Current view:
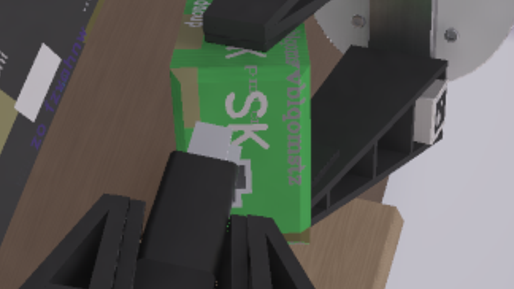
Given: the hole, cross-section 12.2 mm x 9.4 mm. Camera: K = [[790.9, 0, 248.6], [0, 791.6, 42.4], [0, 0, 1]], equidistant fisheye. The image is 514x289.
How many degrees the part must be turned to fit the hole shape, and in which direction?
12° counterclockwise

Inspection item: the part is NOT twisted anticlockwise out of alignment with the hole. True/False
True

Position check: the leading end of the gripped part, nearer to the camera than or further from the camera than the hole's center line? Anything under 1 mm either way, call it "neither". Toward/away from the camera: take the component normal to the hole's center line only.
Nearer

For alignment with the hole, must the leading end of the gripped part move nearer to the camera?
No

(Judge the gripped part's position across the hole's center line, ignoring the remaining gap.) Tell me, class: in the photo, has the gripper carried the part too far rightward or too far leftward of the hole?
It has carried it too far leftward.

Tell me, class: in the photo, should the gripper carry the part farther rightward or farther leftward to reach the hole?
It should carry it farther rightward.

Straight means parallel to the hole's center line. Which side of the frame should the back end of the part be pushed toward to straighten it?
Right

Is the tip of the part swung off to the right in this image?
Yes.

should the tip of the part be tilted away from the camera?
yes

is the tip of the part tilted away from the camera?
no
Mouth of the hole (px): (216, 177)
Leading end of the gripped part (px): (210, 151)
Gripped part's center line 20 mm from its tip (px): (193, 216)
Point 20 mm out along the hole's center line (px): (211, 235)
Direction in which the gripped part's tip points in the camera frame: [0.09, -0.40, 0.91]
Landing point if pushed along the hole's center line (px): (213, 120)
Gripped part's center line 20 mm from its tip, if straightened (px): (203, 213)
